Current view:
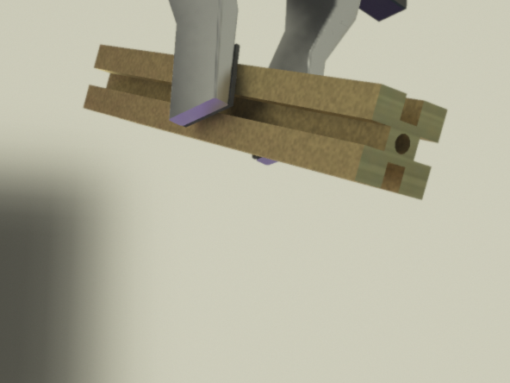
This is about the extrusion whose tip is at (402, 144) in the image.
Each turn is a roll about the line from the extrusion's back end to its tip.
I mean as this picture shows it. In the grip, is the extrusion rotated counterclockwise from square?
yes
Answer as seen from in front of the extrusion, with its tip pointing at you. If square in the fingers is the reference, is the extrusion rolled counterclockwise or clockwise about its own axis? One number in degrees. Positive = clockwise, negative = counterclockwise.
-7.5
